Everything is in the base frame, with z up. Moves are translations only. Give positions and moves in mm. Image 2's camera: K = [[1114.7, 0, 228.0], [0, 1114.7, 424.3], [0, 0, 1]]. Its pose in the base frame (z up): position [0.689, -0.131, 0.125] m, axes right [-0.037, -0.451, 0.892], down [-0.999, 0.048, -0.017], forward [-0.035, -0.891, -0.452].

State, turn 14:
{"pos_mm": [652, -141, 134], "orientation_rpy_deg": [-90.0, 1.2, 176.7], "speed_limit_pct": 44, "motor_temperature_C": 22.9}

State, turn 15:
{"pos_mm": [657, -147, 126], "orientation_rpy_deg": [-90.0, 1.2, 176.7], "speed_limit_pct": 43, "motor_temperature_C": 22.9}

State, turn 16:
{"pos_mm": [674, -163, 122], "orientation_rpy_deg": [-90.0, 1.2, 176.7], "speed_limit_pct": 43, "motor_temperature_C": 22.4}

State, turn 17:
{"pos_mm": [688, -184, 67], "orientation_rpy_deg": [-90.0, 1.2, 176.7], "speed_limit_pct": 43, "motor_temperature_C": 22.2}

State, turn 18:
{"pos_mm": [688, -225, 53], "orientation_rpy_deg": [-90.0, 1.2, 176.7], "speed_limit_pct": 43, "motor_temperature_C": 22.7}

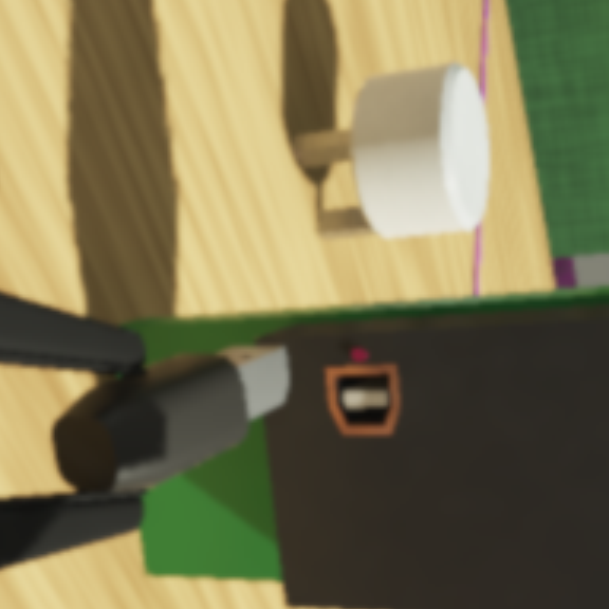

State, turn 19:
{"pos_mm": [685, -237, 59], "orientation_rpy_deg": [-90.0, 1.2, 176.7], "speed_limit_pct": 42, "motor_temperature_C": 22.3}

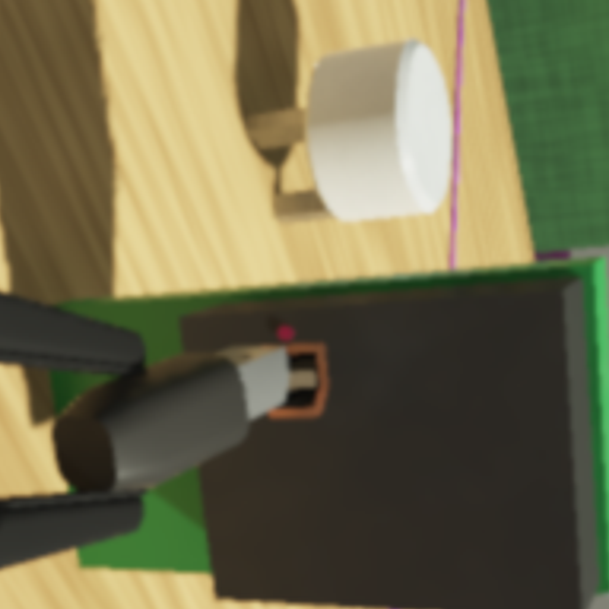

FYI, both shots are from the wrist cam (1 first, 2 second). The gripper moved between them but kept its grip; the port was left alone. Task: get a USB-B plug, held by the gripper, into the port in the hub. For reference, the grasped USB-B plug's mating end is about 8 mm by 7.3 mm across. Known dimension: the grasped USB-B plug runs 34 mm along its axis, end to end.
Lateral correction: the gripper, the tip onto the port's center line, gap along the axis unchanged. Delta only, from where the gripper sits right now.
[-3, 0, 0]
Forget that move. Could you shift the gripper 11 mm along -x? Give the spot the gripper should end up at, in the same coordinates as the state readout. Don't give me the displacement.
[674, -237, 59]
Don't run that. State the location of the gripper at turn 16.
[674, -163, 122]
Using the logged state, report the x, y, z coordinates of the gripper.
[685, -237, 59]
